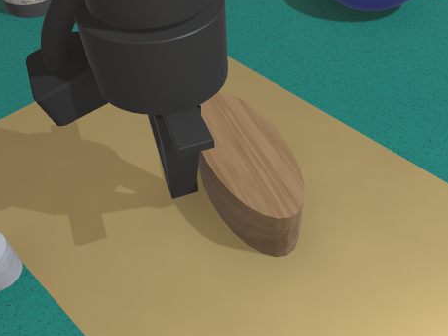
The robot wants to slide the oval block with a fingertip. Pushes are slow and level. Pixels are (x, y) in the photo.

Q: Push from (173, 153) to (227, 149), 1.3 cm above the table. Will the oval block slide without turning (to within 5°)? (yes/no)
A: no
